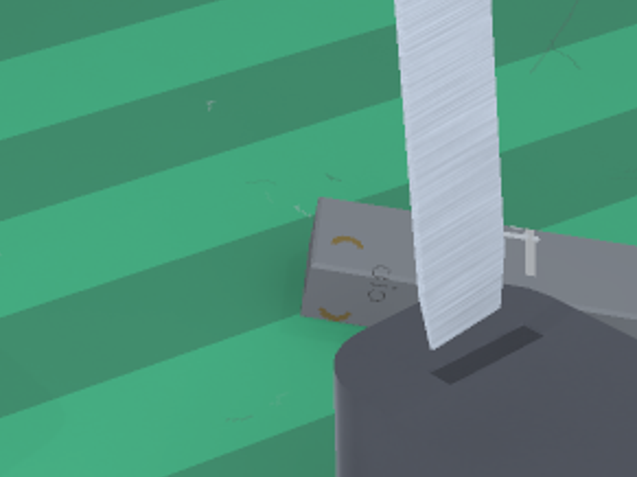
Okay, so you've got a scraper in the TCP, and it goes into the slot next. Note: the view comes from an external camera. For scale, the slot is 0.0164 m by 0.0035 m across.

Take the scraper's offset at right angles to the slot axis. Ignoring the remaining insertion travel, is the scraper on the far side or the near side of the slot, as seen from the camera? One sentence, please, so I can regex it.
It is on the near side.

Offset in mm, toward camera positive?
7 mm

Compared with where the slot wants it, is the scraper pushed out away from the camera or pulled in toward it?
Pulled in

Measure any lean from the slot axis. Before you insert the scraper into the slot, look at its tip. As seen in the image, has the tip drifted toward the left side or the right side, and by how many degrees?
The right side, 4 degrees

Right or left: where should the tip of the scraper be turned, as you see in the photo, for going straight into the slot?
left

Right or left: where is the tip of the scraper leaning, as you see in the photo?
right

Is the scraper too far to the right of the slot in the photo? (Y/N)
N

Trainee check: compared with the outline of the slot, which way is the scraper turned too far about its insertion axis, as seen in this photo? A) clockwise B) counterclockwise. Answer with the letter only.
B

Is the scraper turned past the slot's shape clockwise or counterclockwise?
counterclockwise

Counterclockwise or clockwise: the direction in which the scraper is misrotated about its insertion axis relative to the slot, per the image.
counterclockwise
